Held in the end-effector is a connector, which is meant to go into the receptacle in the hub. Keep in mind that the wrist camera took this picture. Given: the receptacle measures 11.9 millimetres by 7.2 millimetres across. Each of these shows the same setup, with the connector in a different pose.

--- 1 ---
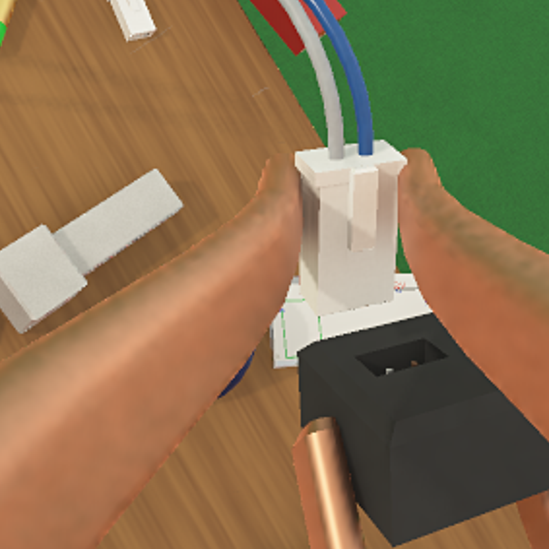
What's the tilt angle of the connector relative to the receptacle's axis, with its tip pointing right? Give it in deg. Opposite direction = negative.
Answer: -4

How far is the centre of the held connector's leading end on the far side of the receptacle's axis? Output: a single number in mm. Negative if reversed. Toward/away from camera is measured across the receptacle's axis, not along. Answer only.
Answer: -4.0
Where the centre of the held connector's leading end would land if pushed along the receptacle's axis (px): (349, 371)

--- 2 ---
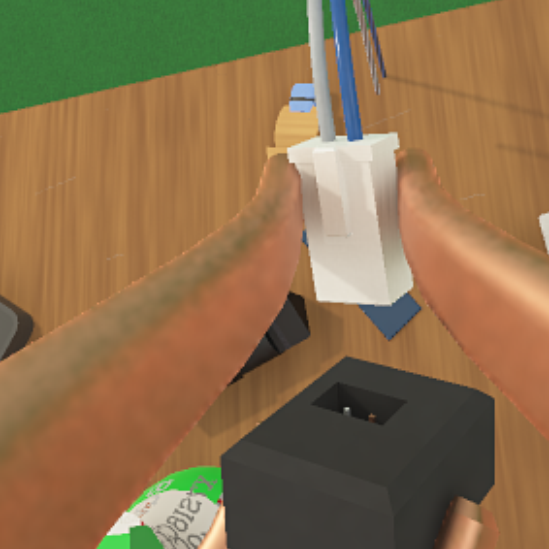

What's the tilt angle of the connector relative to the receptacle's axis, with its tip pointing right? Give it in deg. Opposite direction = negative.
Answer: 6

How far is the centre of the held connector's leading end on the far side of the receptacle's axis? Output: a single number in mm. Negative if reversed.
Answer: -2.5
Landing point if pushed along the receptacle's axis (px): (369, 411)

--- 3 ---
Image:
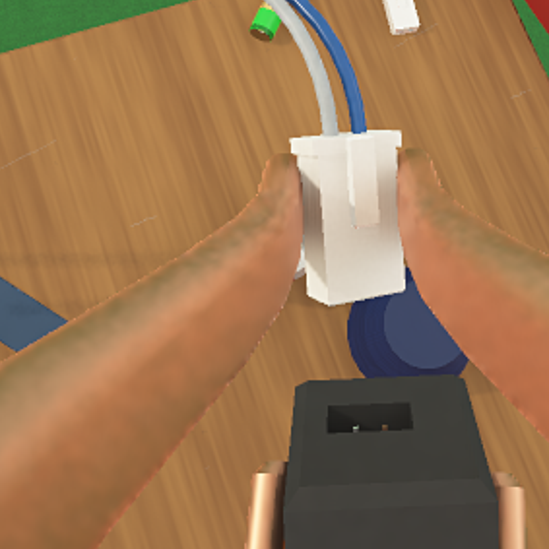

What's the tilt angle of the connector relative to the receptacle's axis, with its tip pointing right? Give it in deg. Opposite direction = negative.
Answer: 2

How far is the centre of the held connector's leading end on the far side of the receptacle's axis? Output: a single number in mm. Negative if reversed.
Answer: -1.8
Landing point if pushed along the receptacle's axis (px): (361, 424)

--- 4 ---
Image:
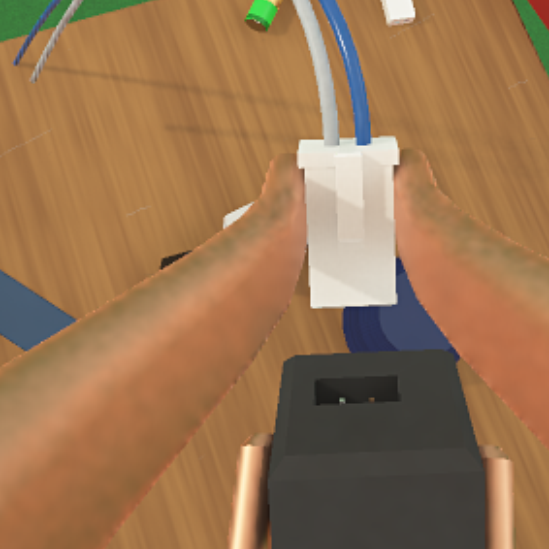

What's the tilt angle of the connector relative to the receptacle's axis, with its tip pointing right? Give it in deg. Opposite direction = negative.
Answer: 0

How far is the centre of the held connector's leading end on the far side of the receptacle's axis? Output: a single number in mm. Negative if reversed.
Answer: 0.0
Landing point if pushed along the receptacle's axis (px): (356, 389)

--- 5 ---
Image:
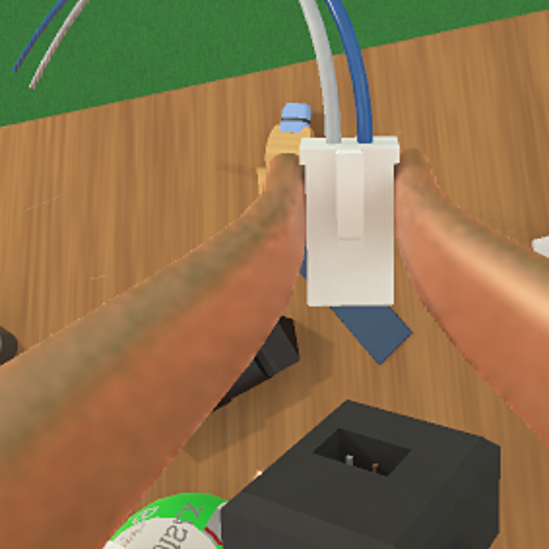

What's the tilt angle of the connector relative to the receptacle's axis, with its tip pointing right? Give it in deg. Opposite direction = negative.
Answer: -1

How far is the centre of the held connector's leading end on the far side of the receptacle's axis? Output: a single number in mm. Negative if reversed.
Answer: 2.1
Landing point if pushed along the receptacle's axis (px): (354, 443)
